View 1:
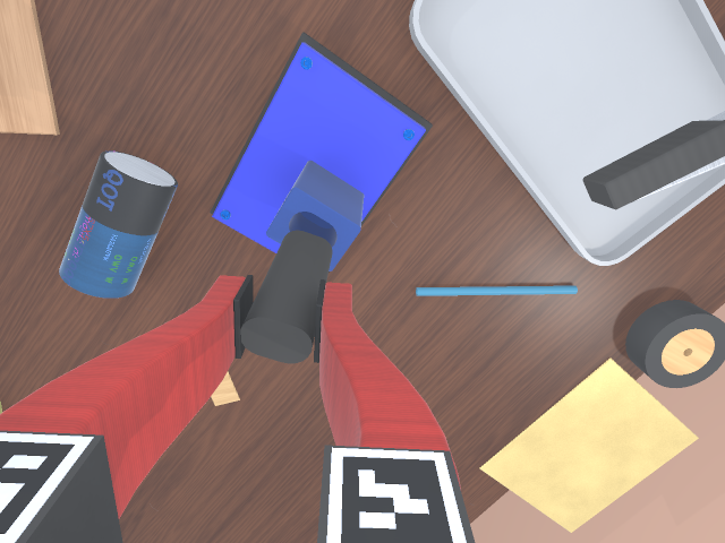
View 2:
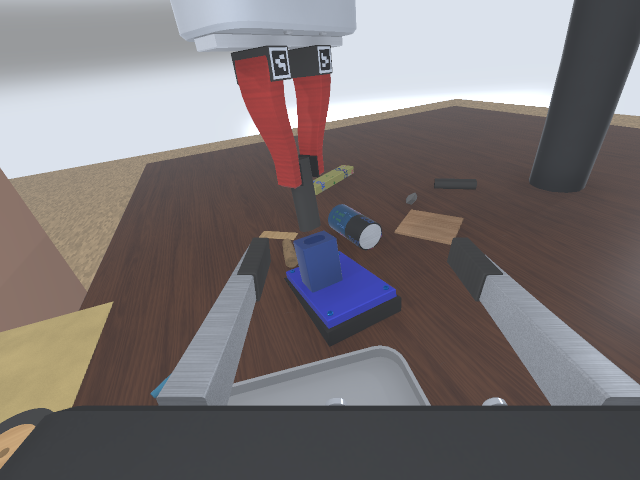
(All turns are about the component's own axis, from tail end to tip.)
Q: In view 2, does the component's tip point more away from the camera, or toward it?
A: Away
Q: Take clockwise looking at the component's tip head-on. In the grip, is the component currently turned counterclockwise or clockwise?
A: Counterclockwise
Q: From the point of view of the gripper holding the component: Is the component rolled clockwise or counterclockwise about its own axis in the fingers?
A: Clockwise
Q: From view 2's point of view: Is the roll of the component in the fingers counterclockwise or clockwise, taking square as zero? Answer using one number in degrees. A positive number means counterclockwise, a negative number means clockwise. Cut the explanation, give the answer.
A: -15
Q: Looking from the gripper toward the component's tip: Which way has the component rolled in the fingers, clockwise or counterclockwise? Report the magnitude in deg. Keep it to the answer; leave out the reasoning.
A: Clockwise, 15°
